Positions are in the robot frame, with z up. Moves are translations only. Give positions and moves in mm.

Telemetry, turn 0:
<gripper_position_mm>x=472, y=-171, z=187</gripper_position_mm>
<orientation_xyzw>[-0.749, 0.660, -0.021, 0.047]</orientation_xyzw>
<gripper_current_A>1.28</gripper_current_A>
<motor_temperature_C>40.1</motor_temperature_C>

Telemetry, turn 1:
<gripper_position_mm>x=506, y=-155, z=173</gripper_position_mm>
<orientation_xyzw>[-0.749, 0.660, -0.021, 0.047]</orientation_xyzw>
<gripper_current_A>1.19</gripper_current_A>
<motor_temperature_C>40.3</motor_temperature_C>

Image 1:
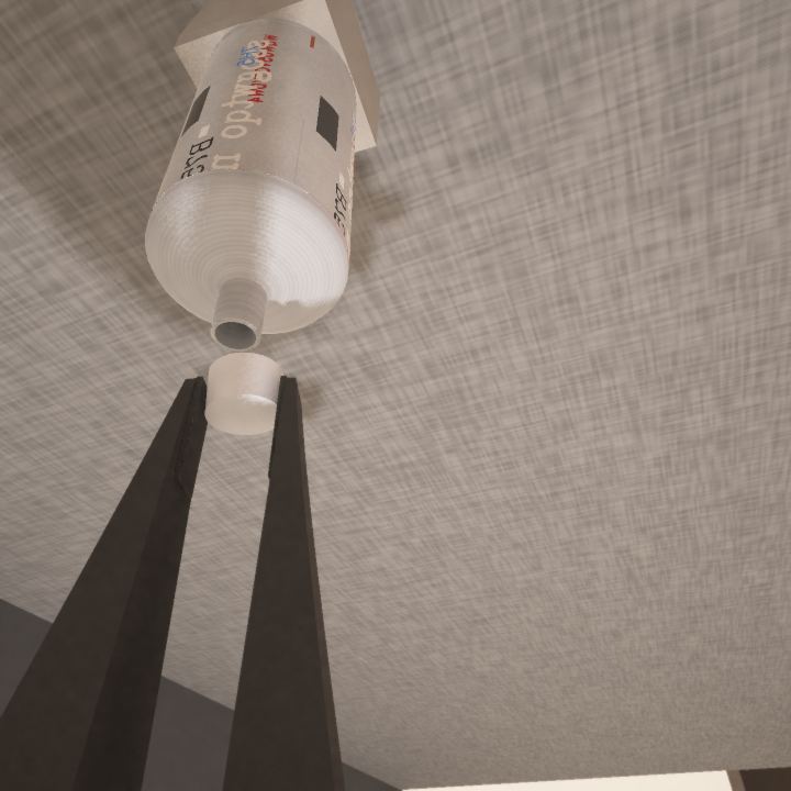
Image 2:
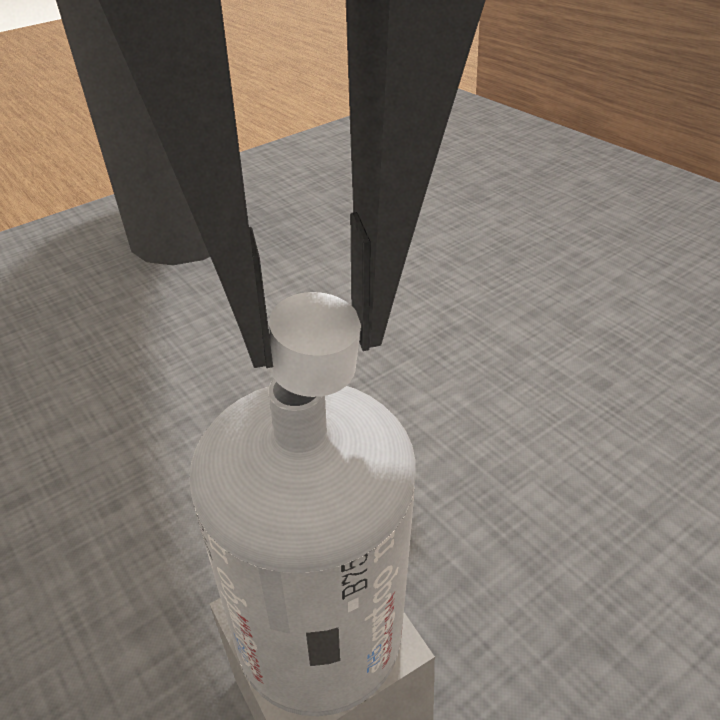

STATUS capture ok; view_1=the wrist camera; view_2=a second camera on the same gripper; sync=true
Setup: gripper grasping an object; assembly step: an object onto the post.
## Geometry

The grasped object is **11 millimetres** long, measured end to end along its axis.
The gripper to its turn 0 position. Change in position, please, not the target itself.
x=-34, y=-16, z=14
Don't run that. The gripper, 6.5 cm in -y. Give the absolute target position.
x=506, y=-220, z=173
